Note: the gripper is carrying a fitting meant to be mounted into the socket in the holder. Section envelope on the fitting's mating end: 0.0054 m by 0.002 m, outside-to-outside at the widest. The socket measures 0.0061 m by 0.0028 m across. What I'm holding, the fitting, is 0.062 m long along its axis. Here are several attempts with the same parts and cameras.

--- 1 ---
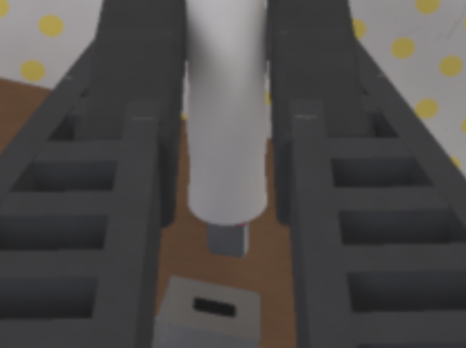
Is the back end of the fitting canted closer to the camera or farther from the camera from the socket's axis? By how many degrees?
Closer, 4°
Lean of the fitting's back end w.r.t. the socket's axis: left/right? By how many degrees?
Left, 15°
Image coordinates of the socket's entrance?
[214, 307]
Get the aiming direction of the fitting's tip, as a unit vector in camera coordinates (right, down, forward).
[-0.03, 0.89, 0.46]

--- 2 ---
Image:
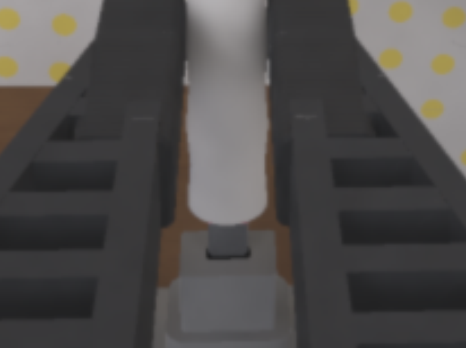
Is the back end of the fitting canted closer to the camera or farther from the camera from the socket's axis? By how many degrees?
0°
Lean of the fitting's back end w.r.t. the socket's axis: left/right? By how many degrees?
0°
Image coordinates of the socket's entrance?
[228, 252]
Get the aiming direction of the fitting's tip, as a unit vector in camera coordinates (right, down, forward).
[-0.03, 0.89, 0.46]

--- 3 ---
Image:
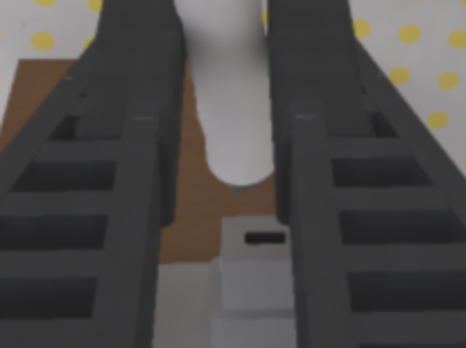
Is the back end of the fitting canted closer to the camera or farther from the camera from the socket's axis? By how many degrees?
Closer, 20°
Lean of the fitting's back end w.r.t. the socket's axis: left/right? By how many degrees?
Left, 4°
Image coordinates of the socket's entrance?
[265, 237]
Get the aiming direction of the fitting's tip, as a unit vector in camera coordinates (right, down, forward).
[0.03, 0.62, 0.78]

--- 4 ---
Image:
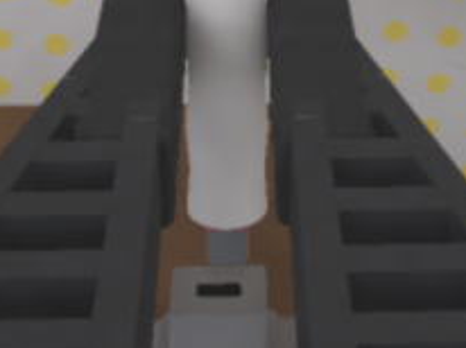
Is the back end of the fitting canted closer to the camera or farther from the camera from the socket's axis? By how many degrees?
Farther, 6°
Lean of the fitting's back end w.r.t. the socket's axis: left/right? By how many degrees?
0°
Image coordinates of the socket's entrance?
[218, 290]
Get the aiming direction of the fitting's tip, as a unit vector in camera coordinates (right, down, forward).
[-0.03, 0.92, 0.39]

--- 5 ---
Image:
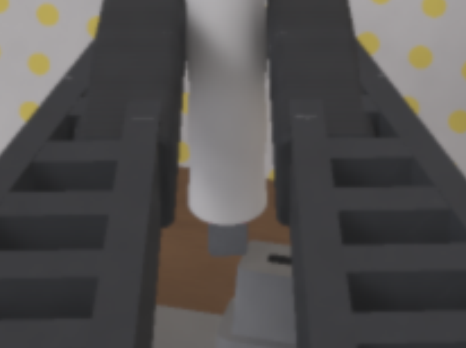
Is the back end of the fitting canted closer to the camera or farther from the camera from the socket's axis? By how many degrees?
Closer, 14°
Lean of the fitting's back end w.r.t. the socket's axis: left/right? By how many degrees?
Left, 4°
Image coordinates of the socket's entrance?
[289, 260]
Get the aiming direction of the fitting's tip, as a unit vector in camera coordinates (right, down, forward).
[-0.03, 0.89, 0.46]

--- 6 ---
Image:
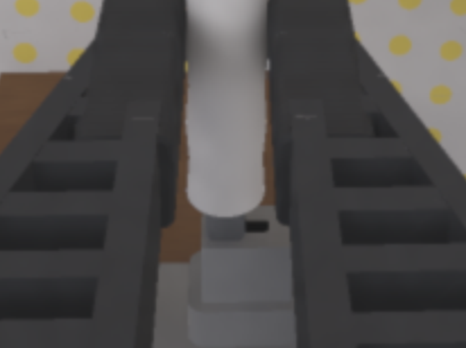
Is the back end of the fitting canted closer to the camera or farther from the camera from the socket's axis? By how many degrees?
Closer, 7°
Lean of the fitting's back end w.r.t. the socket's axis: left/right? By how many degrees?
Right, 1°
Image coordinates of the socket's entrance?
[247, 226]
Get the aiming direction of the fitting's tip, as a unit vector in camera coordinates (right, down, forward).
[-0.05, 0.83, 0.56]

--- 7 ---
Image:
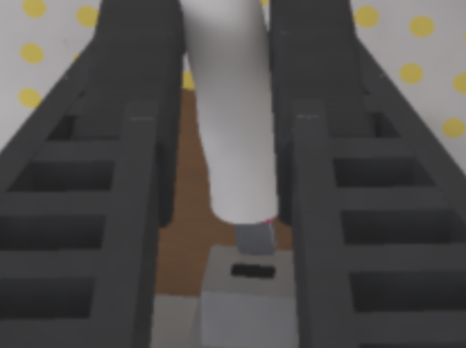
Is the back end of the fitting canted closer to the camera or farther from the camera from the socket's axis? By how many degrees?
Farther, 1°
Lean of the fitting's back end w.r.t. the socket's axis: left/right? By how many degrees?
Left, 7°
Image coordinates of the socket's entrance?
[253, 271]
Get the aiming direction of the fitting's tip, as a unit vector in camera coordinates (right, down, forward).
[0.09, 0.88, 0.46]

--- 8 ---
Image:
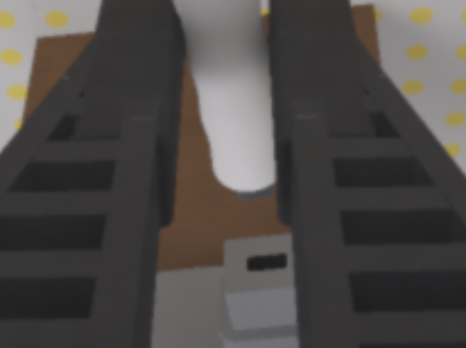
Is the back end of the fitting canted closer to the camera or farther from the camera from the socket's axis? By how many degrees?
Closer, 6°
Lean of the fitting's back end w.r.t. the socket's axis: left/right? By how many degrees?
0°
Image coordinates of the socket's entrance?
[267, 262]
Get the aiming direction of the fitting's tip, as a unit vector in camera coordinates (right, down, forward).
[0.07, 0.66, 0.75]
